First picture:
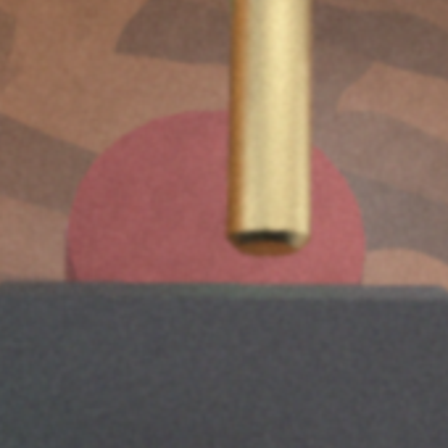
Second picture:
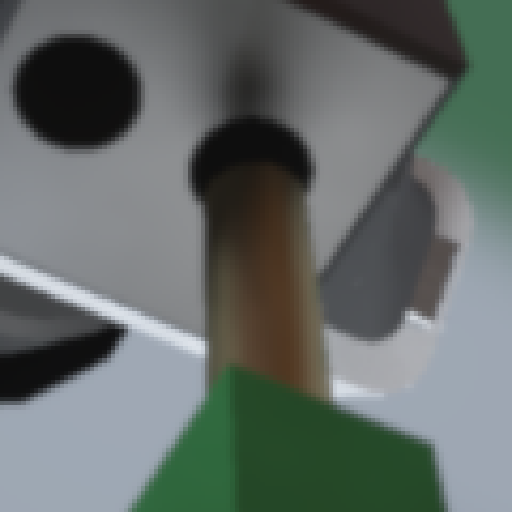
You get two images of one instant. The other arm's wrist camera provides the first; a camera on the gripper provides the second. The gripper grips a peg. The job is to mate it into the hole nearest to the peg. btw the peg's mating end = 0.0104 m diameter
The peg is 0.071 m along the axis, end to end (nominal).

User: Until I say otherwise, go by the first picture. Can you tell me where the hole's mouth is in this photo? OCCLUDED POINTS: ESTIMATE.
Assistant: [279, 322]
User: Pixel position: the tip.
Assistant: [267, 250]
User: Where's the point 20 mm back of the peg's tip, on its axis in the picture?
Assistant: [269, 96]
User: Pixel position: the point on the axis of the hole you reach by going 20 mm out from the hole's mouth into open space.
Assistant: [276, 162]
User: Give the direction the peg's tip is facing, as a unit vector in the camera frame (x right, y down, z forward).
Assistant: [-0.04, 0.98, -0.20]
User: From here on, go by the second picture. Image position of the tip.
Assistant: [254, 201]
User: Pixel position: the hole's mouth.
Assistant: [251, 172]
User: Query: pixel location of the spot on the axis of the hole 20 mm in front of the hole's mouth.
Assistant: [258, 279]
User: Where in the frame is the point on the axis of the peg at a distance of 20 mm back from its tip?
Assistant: [263, 325]
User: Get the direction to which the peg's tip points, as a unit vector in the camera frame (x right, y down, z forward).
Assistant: [-0.01, -0.56, 0.83]
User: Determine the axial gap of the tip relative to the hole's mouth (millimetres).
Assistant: 9.3
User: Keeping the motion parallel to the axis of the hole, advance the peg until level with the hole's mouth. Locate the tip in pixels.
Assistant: [251, 155]
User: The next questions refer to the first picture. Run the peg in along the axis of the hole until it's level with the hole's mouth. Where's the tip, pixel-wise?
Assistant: [269, 324]
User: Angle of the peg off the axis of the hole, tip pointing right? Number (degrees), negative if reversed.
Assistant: -2
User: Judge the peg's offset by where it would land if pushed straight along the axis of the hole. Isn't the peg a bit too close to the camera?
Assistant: No
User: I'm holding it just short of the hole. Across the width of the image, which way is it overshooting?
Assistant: To the left.
